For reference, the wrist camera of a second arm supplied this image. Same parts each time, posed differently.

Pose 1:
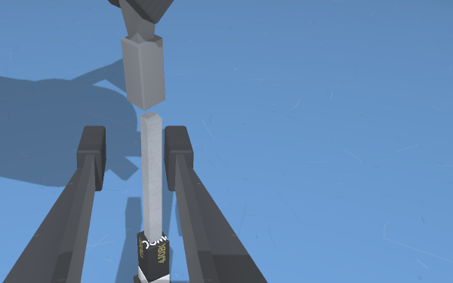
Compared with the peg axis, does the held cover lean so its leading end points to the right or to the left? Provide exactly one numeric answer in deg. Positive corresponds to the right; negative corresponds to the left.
3
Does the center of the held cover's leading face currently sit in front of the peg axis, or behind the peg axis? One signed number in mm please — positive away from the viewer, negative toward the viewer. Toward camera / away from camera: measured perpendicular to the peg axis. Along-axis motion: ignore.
0.4
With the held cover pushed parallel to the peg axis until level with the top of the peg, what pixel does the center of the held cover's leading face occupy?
(146, 116)

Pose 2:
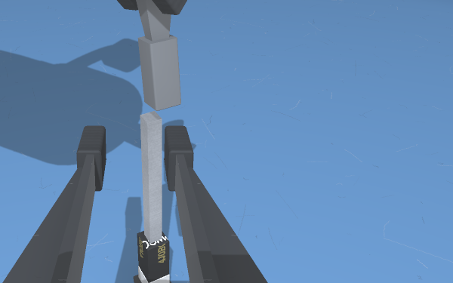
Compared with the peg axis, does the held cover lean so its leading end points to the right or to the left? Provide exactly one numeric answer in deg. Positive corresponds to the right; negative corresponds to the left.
4
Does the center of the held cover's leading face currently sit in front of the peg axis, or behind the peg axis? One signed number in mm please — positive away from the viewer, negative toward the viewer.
-0.5
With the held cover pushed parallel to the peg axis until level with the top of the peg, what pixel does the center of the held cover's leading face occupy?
(162, 117)

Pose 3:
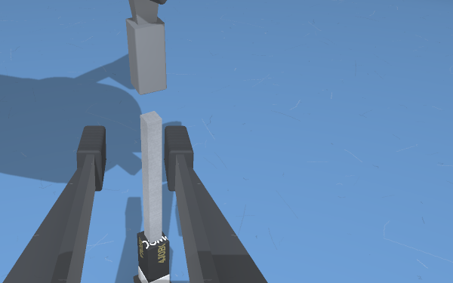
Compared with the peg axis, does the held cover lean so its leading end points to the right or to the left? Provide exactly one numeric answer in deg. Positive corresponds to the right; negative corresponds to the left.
2
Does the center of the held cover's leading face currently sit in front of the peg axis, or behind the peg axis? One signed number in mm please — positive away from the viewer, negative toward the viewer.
1.2
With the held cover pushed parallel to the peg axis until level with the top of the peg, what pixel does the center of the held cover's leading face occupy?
(149, 115)

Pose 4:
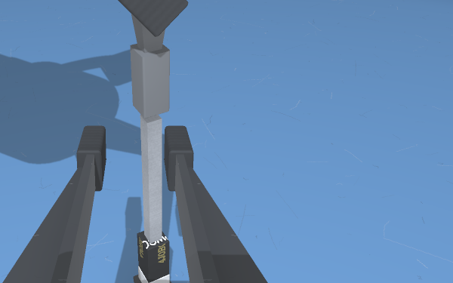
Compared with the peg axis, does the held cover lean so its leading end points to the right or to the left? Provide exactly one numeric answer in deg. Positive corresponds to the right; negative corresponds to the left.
0
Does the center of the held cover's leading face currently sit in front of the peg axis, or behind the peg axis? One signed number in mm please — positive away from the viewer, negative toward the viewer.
-0.1
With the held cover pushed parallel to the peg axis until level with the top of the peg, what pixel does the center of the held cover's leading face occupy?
(151, 117)

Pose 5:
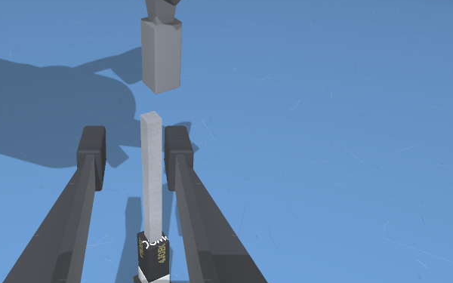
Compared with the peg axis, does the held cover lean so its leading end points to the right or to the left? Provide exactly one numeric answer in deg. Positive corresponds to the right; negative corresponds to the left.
0
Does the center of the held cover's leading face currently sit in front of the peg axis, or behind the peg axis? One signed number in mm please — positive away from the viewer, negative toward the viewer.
2.4
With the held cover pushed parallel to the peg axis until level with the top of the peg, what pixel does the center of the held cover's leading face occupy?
(161, 113)

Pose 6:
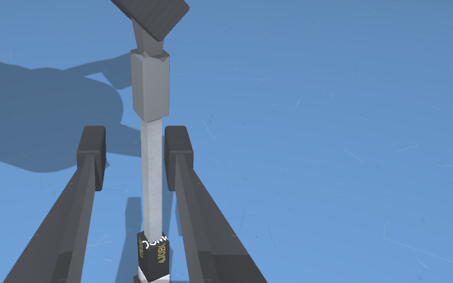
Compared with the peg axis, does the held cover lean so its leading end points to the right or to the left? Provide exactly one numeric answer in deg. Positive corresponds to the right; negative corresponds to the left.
0
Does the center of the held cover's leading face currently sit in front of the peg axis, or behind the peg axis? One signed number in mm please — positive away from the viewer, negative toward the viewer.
0.0
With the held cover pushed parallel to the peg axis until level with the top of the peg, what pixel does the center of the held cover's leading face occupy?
(151, 116)

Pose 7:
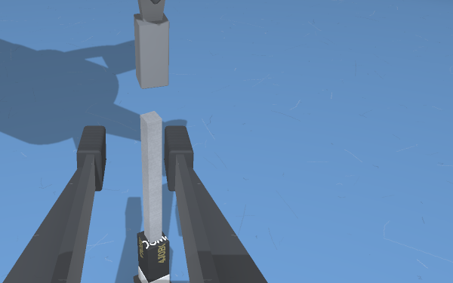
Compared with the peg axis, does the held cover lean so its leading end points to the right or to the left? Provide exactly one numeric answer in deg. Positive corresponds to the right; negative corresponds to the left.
0
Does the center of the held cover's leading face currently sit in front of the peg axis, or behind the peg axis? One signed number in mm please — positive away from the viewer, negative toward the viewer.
6.5
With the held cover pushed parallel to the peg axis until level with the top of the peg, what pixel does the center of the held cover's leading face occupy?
(152, 106)
